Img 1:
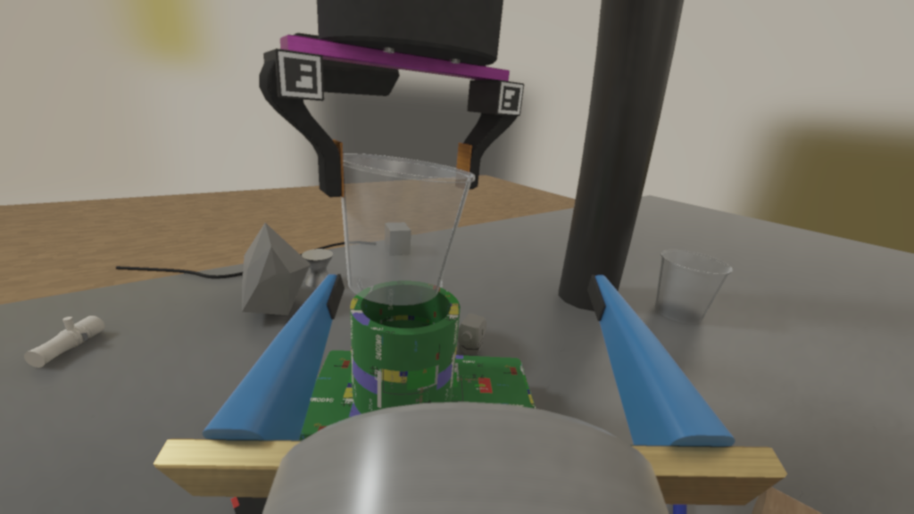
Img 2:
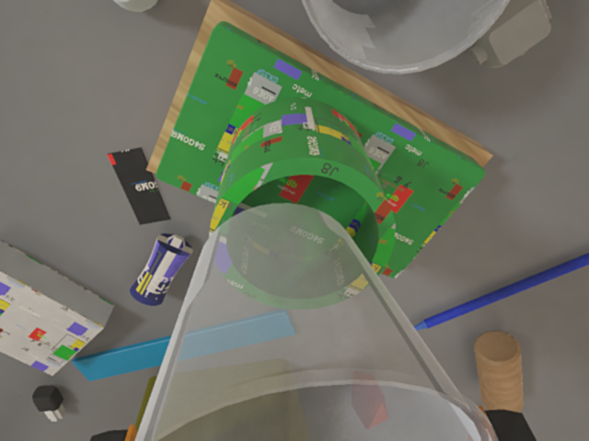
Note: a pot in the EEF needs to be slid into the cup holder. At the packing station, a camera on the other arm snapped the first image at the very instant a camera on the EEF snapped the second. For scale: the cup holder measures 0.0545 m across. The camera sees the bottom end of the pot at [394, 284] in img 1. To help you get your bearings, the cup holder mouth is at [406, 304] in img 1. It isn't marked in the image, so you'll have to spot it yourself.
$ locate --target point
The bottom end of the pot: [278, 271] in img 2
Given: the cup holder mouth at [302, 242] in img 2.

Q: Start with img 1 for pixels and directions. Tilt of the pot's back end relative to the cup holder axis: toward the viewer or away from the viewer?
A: Away
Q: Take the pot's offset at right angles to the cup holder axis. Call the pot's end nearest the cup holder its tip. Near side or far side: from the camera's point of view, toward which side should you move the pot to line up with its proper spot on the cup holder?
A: Far side
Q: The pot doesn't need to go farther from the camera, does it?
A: Yes, it does.
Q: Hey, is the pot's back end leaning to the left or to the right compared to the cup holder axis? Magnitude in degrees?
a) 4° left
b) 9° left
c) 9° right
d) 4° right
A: d
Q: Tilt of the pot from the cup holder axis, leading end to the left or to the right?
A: Left
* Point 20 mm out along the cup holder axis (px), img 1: [407, 274]
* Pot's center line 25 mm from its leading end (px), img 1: [398, 244]
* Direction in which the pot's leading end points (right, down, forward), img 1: [-0.15, 0.94, 0.32]
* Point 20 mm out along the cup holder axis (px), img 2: [305, 279]
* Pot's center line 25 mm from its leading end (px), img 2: [286, 329]
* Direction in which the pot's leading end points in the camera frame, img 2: [-0.11, -0.53, 0.84]
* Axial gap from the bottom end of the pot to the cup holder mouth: 15.0 mm
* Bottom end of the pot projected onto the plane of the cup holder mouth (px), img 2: [278, 244]
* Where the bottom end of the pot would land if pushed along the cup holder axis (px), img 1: [393, 307]
